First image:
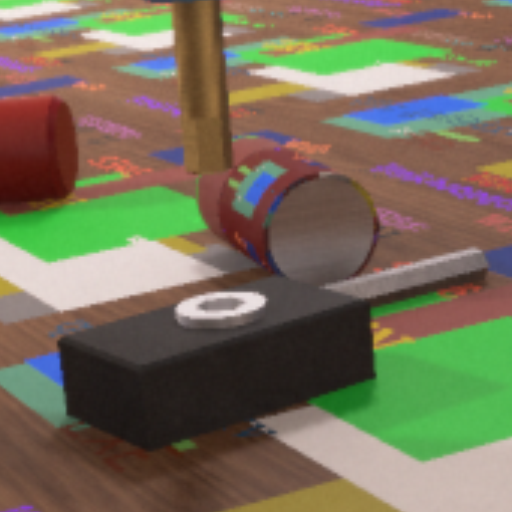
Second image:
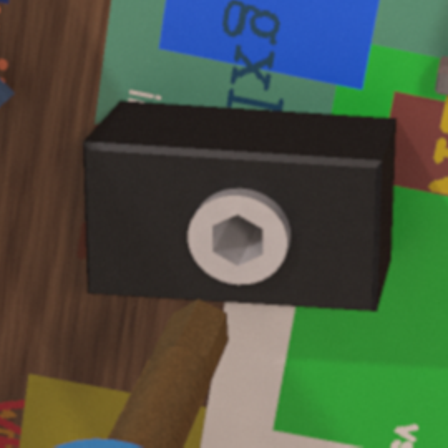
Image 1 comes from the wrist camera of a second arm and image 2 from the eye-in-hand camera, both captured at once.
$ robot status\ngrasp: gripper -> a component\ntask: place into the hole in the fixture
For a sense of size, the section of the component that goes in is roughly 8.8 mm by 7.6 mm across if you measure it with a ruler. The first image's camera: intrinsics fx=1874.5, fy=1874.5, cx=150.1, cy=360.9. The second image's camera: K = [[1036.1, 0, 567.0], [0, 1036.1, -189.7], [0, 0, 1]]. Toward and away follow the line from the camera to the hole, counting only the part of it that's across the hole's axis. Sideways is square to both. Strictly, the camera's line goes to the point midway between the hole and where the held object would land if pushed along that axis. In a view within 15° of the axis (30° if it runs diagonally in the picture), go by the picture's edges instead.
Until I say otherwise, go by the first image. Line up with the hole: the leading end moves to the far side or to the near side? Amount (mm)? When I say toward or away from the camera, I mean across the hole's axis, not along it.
Near side, 3.8 mm
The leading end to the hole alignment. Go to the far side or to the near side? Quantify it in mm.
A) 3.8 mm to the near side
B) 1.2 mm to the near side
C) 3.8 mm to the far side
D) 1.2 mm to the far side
A
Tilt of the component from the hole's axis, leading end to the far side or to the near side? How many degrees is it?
Near side, 2 degrees
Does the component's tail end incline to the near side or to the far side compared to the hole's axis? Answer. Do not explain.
Far side
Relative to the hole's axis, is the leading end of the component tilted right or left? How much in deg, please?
Left, 1 degree
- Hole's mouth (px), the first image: (220, 304)
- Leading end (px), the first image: (209, 171)
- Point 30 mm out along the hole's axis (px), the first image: (203, 140)
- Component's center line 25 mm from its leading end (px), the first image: (197, 29)
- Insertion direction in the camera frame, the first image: [0.11, 0.95, 0.30]
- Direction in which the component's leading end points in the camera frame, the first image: [0.09, 0.96, 0.27]
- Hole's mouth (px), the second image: (237, 240)
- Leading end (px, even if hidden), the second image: (201, 324)
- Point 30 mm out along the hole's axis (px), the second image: (167, 374)
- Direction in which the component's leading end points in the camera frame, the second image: [-0.03, -0.19, 0.98]
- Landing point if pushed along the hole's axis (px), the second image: (252, 225)
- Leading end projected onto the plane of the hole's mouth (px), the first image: (223, 298)
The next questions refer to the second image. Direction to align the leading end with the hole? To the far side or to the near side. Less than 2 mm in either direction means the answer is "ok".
Far side
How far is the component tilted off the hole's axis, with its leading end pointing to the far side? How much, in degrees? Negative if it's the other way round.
+2
